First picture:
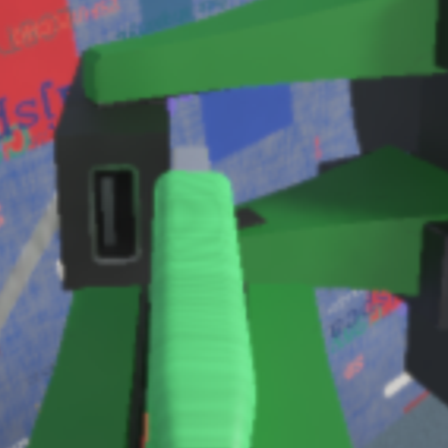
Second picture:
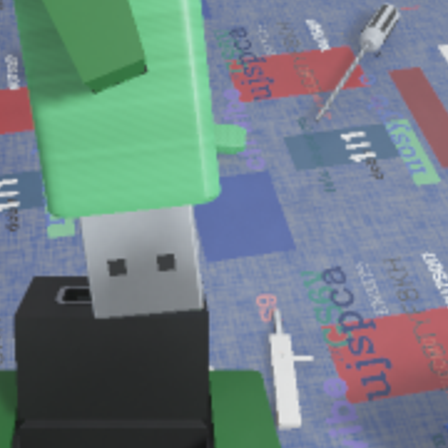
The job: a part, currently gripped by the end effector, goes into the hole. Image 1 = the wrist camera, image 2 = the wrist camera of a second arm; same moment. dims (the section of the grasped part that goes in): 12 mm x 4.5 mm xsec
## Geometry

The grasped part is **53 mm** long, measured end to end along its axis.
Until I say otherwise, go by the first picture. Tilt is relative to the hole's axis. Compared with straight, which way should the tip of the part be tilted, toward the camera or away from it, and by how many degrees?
Away from the camera, 7°
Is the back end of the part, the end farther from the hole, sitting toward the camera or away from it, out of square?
Away from it
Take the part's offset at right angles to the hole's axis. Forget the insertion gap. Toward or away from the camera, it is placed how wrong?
Too much toward the camera
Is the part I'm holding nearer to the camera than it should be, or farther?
It's nearer than it should be.
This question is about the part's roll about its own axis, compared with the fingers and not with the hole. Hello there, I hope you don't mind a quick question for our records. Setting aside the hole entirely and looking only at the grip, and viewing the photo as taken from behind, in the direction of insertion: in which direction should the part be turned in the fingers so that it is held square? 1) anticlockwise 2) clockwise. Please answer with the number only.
1
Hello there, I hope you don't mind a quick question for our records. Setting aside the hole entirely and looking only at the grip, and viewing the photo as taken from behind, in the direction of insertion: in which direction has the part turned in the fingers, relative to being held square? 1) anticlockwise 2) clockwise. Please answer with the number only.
2
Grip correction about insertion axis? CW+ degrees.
-6°
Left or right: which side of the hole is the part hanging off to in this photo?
right
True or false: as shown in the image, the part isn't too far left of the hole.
True
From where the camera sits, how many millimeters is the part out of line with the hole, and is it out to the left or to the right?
9.4 mm, to the right
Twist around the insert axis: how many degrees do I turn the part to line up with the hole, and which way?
4°, counterclockwise
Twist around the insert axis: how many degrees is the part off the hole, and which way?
4°, clockwise
